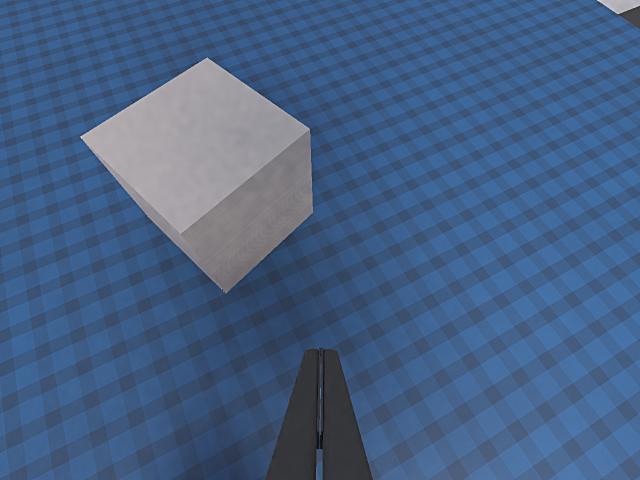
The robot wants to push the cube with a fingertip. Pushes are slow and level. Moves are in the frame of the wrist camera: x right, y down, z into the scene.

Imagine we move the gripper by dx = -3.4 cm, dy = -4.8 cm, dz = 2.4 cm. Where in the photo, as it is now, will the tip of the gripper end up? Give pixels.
(236, 216)

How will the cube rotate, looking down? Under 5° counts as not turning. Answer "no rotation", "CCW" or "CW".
no rotation
